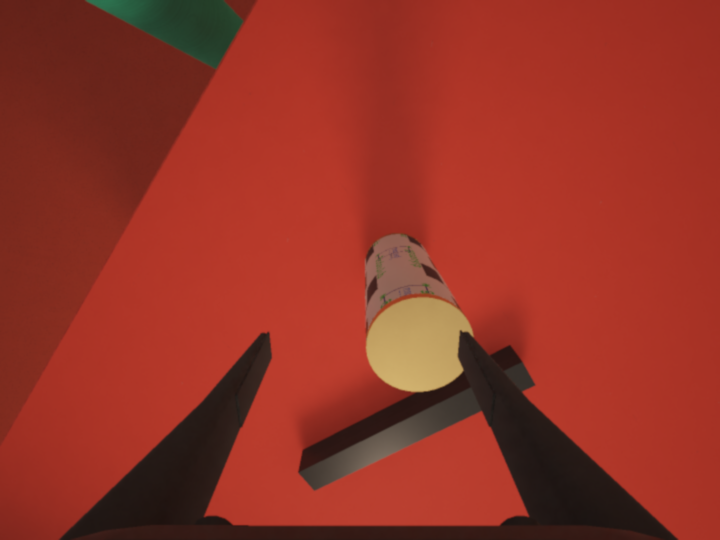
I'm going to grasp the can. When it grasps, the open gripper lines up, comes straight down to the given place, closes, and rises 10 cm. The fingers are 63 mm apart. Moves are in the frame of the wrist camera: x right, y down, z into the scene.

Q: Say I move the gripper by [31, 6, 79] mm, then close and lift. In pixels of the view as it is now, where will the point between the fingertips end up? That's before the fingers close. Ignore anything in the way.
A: [417, 324]

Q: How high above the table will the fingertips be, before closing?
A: 110 mm

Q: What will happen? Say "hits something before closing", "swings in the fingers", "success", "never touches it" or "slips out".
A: success

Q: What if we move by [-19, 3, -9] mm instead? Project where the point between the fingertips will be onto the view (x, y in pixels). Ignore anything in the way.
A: [304, 360]

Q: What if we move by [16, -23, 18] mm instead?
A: [406, 275]

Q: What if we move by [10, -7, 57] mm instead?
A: [382, 305]

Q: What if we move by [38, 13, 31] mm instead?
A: [452, 359]

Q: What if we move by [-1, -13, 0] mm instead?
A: [360, 306]

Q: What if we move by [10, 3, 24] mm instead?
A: [388, 339]

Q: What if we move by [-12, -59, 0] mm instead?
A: [329, 169]

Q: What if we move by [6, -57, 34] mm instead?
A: [376, 195]
